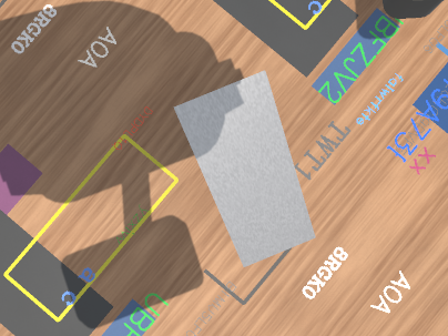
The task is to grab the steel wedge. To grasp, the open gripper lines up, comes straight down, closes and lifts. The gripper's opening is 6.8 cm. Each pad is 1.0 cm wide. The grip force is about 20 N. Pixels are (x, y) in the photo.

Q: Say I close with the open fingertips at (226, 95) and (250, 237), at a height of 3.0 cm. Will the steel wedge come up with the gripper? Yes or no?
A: No
